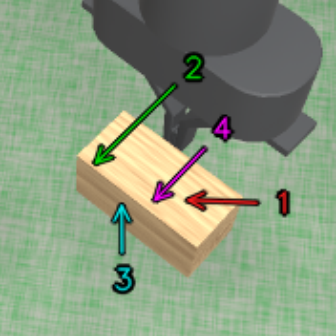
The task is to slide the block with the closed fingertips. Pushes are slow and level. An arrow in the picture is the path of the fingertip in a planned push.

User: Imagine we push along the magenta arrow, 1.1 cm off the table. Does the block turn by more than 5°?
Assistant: No
